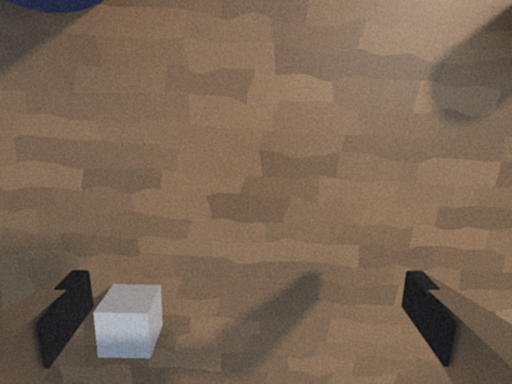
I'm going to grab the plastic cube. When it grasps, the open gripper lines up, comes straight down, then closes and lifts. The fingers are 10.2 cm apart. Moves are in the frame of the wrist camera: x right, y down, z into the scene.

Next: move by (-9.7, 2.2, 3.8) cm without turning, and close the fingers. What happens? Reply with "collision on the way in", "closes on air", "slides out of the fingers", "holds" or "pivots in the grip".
collision on the way in
